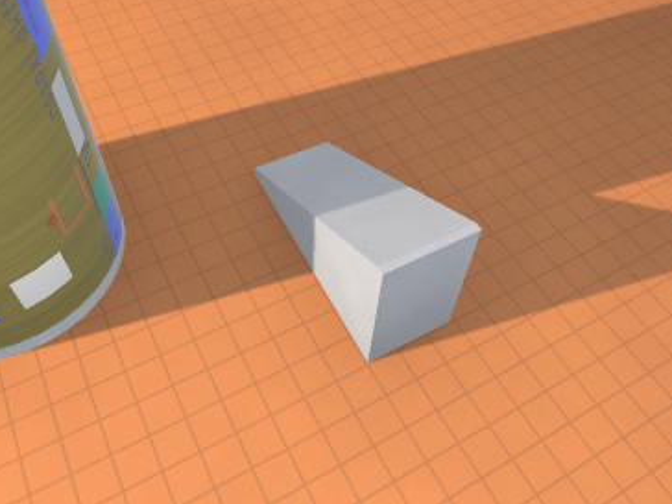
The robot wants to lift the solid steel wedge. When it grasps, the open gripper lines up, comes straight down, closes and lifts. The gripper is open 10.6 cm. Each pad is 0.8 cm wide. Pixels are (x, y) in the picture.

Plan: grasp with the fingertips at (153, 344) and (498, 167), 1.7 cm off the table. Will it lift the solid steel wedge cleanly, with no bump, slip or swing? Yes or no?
Yes
